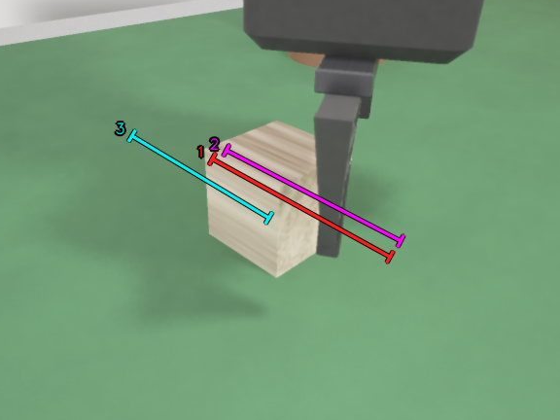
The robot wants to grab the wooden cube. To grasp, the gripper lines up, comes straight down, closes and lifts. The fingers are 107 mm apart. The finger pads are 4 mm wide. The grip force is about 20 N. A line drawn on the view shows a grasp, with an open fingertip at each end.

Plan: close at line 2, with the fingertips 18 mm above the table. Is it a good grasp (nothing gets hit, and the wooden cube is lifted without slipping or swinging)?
Yes.
